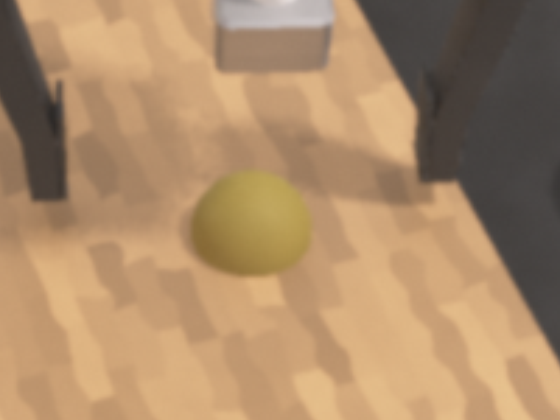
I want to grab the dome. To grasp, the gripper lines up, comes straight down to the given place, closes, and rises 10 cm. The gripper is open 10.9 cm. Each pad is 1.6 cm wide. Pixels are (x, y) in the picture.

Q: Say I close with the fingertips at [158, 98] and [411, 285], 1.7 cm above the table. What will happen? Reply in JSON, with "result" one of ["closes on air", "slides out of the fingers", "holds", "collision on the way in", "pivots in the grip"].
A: {"result": "slides out of the fingers"}
